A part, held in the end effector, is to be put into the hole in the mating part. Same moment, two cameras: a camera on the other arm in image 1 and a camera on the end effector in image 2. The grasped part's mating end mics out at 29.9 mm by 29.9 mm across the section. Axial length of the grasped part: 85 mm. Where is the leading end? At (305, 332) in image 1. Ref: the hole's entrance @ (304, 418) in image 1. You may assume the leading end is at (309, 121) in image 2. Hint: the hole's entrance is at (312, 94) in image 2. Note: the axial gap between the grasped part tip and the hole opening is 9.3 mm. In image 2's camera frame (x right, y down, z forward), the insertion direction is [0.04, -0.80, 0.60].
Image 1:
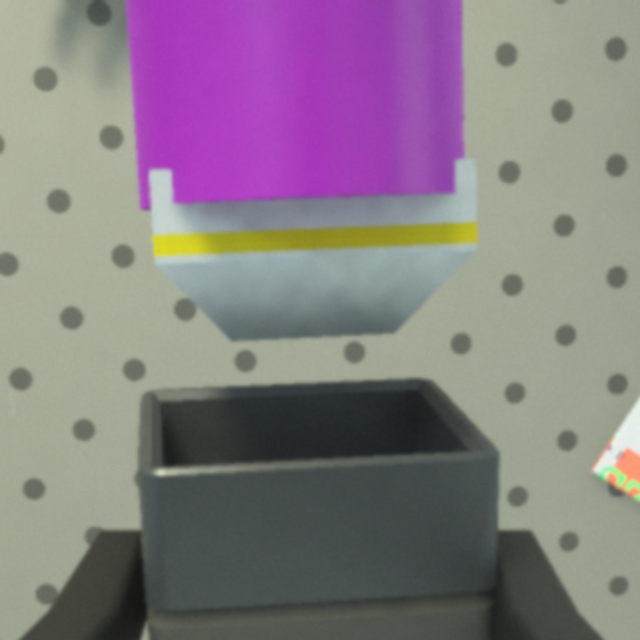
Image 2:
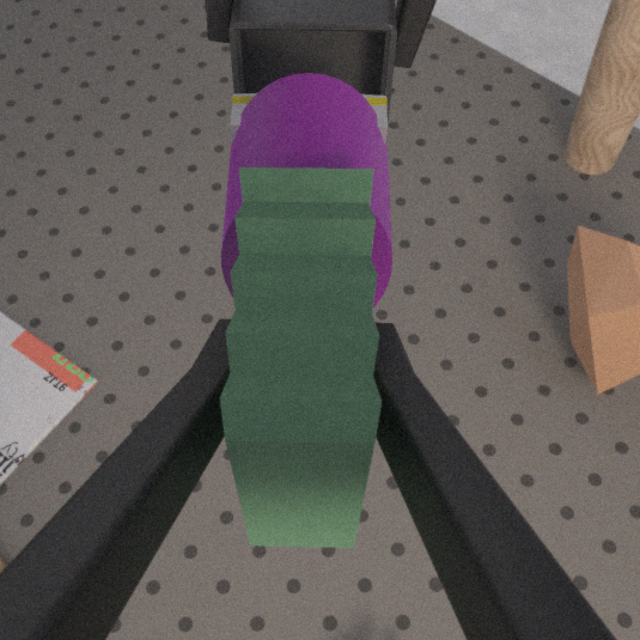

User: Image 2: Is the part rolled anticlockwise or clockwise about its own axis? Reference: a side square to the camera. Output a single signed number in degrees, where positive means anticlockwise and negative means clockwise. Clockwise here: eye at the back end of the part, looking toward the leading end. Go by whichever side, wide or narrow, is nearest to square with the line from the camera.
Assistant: +1

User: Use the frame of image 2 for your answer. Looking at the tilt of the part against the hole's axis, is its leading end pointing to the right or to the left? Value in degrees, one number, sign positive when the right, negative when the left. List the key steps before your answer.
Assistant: Leading end at (309, 121)
50 mm back along its center line: (305, 319)
If it were straight, that would be at (302, 301)
The difference has a component of 3.1 px to the right
At about 5.51 px/mm, that's 3.1 / 5.51 = 0.6 mm
Its back end leans asin(0.6 / 50) = 1° that way, so its leading end points to the left
Answer: -1
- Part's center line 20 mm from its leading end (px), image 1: (296, 133)
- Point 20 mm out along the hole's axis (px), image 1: (299, 227)
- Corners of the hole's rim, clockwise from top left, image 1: (160, 392), (417, 381), (476, 448), (161, 464)
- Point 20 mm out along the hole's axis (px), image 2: (310, 154)
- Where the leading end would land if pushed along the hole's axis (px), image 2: (311, 94)
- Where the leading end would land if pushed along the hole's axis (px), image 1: (306, 418)
